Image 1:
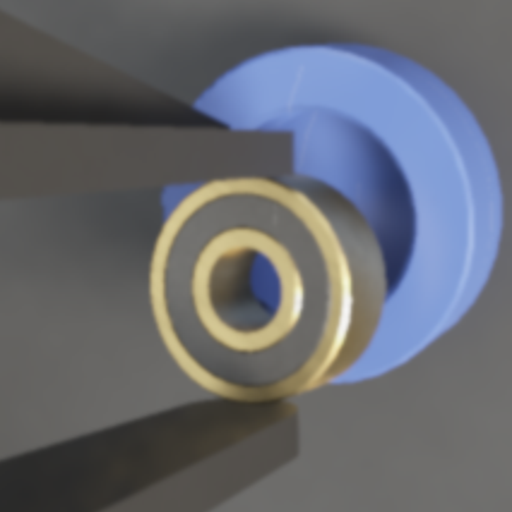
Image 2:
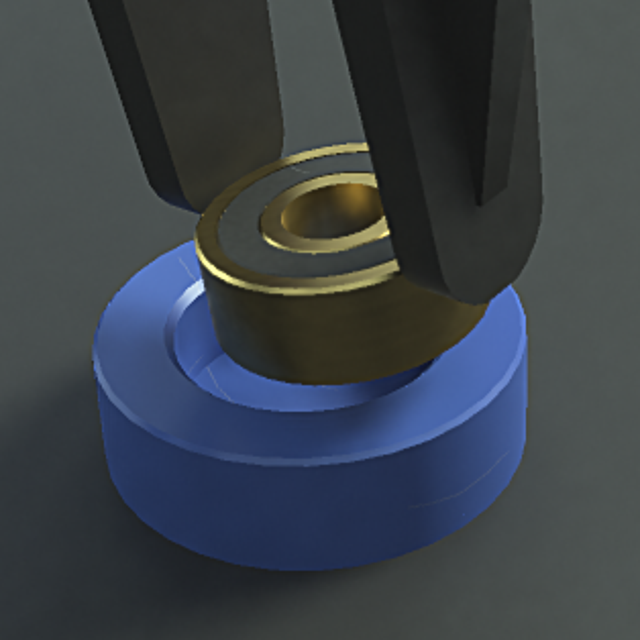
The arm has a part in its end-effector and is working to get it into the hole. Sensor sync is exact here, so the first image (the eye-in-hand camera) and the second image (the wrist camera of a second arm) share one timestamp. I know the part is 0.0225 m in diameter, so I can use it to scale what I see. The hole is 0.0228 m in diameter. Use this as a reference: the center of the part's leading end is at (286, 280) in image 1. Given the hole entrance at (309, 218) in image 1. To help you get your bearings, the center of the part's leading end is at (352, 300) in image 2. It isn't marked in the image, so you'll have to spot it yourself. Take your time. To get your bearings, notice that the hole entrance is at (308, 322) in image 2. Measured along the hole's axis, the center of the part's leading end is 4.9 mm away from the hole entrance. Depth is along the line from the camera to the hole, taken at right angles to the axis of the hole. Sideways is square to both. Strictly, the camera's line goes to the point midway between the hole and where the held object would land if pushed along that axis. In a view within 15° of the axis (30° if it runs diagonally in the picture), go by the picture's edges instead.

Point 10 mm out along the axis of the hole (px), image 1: (267, 234)
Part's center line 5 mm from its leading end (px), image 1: (261, 285)
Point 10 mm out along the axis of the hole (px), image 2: (301, 219)
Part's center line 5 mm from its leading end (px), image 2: (342, 246)
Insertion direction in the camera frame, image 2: [0.05, 0.90, 0.43]
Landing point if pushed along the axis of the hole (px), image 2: (354, 350)
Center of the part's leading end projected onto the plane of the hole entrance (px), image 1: (306, 270)
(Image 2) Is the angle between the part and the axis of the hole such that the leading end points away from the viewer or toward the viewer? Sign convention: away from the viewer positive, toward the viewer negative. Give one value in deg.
-1
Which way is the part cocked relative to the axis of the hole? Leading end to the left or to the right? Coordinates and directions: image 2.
Right
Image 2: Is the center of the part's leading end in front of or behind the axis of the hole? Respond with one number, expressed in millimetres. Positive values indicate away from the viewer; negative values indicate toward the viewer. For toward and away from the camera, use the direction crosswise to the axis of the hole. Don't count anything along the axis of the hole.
-4.5
